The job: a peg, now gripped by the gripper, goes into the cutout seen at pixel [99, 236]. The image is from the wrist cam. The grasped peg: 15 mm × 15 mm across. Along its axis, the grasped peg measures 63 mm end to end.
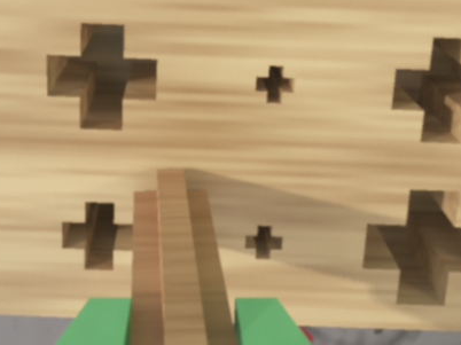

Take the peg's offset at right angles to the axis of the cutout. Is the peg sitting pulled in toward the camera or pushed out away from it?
Pulled in toward the camera, 10.6 mm.
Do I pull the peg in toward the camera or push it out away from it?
Push it out away from the camera, 10.6 mm.
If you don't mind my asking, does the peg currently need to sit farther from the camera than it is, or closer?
farther
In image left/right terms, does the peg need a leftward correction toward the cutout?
Yes
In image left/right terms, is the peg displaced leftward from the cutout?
No
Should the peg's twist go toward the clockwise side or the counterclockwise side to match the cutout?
clockwise
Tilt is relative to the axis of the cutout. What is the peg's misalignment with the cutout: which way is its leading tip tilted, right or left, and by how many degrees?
Left, 3 degrees
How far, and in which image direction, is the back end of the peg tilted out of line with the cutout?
3° to the right
